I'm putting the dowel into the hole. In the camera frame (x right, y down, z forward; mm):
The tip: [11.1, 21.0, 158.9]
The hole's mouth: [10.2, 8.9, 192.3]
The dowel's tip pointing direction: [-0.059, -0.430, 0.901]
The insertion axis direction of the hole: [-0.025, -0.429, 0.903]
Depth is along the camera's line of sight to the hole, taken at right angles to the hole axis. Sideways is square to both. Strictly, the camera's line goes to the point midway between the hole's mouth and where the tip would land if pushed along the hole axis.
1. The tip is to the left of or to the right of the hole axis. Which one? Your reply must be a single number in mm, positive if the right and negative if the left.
0.5

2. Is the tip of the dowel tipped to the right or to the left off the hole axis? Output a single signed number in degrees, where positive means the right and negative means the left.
-2

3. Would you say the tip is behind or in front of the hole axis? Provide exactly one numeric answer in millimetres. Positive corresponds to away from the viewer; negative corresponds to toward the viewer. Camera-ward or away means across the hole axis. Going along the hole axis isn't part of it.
-3.4
